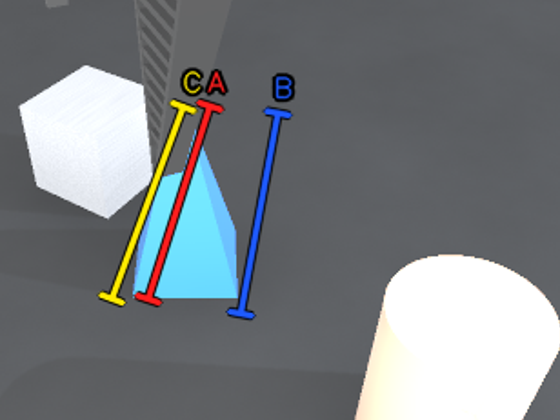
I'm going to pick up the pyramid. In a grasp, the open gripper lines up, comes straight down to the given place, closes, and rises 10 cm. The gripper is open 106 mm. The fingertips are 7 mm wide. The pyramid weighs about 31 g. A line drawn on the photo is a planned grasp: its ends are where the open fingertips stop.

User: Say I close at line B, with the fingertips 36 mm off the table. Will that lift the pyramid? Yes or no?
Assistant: No
